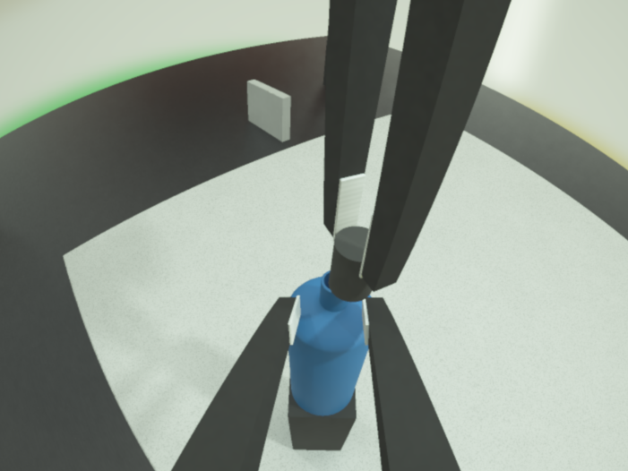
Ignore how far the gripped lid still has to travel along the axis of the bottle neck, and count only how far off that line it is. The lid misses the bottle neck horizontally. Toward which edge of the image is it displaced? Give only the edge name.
right
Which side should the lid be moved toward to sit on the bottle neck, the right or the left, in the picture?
left
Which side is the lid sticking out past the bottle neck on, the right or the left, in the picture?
right
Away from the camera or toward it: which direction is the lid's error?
Toward the camera.
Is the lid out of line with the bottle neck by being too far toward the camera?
Yes
